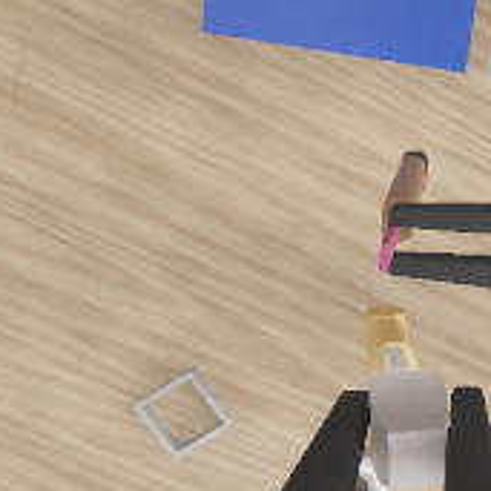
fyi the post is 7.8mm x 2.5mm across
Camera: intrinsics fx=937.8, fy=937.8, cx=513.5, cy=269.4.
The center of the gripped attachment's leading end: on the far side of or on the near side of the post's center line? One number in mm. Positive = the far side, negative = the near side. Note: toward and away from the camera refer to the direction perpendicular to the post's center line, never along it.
12.2
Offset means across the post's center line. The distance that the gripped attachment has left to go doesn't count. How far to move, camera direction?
12.2 mm toward the camera.
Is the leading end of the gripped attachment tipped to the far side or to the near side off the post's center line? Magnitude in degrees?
7.4° to the far side
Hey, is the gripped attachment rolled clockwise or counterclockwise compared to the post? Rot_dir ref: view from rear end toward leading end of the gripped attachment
counterclockwise
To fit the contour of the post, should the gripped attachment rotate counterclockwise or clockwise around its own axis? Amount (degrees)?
6.9° clockwise
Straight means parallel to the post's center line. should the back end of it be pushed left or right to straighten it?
left
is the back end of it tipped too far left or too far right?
right
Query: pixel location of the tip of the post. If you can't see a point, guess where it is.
(384, 257)
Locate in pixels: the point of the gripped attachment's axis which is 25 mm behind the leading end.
(392, 364)
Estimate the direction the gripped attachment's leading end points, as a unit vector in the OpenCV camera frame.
[-0.20, -0.21, 0.96]
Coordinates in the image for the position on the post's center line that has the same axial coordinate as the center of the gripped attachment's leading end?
(375, 281)
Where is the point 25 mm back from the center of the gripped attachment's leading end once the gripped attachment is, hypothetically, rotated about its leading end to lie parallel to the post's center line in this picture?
(373, 373)
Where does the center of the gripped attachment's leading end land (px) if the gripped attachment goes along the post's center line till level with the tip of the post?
(392, 305)
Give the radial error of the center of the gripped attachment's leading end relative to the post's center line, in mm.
13.4
